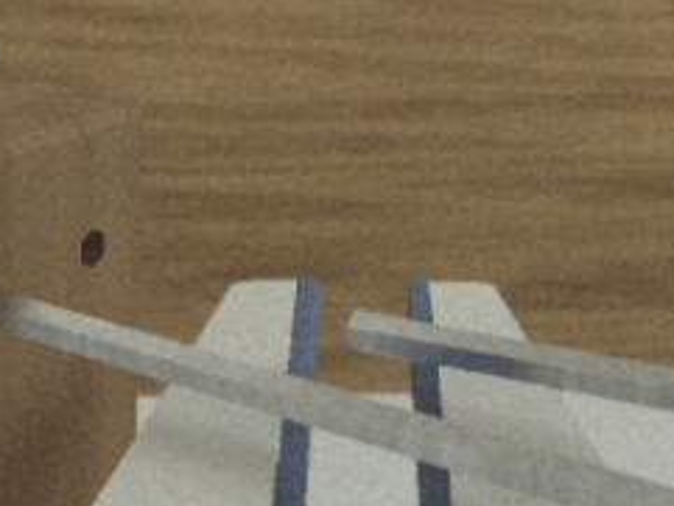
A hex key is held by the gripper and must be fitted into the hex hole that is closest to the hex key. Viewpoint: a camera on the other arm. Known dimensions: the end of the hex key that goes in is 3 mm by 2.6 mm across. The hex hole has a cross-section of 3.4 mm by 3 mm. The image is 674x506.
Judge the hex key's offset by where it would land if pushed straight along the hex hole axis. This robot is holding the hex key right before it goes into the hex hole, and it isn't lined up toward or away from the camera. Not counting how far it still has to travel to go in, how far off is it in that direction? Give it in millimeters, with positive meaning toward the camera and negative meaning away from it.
+2.3 mm

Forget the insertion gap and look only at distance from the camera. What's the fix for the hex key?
Move it away from the camera.

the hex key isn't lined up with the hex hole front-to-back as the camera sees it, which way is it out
forward, toward the camera

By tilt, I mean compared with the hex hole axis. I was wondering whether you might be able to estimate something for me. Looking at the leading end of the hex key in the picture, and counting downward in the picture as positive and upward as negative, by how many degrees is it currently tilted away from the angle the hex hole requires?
+3°

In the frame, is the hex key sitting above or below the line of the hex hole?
Below

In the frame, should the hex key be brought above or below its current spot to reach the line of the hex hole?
Above

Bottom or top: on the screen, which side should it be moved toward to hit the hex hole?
top
